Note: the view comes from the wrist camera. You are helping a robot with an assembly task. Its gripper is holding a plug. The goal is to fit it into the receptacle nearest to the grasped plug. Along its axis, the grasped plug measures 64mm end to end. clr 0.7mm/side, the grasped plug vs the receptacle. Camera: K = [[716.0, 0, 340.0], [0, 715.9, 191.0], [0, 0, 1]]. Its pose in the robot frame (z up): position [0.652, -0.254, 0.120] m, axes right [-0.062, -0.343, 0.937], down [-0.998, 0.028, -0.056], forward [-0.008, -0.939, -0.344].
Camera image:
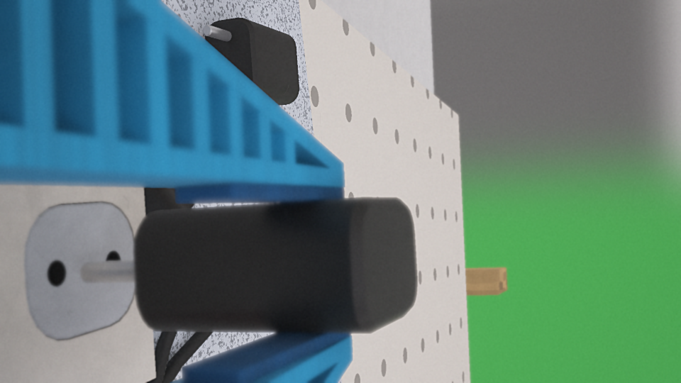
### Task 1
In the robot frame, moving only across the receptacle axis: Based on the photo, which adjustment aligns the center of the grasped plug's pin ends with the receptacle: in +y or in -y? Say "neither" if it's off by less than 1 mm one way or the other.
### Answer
-y
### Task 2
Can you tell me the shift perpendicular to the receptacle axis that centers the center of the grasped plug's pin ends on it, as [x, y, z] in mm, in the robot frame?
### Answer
[0.1, -2.0, 0.0]
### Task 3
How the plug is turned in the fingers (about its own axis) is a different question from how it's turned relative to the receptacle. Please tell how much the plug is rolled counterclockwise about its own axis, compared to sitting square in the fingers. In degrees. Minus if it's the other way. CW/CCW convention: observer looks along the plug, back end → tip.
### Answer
0
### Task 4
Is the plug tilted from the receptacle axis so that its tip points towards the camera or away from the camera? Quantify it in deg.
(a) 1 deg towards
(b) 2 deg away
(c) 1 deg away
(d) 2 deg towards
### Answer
b
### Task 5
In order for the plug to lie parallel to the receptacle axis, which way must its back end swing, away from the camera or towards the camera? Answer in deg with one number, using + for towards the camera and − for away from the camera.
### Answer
-2
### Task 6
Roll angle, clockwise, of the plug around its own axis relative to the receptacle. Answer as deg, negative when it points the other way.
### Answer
2
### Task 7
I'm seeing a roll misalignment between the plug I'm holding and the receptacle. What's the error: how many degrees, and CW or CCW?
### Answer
2° CW
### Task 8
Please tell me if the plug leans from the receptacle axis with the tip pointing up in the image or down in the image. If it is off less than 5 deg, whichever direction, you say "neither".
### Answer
neither
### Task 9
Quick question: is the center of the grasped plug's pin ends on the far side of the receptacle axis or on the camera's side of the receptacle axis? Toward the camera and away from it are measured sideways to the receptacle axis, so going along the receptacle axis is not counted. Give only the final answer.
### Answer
Camera's side
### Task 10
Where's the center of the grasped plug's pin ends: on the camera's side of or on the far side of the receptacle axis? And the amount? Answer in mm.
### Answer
1.9 mm to the camera's side
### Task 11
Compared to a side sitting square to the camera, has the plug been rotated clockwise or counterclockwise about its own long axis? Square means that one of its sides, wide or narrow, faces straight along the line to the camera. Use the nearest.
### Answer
Counterclockwise
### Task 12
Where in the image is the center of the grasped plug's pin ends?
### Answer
[116, 268]
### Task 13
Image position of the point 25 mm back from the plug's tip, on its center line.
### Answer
[214, 265]
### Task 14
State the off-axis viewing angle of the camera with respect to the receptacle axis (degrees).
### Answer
50
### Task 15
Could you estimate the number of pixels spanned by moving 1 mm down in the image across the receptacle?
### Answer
4.4
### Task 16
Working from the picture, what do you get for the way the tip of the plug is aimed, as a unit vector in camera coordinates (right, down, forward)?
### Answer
[-0.92, 0.06, 0.38]
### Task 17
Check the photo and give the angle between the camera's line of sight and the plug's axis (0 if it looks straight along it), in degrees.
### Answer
50
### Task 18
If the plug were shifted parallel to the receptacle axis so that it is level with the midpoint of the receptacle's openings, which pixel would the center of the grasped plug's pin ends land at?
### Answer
[80, 269]
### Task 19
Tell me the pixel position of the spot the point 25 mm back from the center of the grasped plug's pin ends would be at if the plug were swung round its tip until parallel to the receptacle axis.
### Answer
[216, 266]
